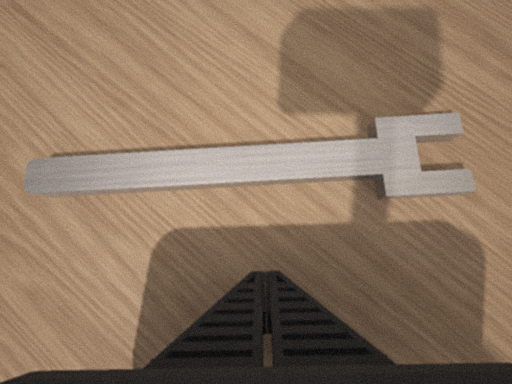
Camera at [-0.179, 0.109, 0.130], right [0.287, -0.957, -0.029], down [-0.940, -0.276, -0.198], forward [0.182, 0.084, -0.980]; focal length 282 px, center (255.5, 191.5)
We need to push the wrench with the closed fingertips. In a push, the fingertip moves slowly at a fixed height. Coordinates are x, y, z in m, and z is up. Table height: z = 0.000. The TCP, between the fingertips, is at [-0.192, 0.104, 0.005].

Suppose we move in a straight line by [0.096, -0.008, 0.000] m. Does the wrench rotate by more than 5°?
Yes.
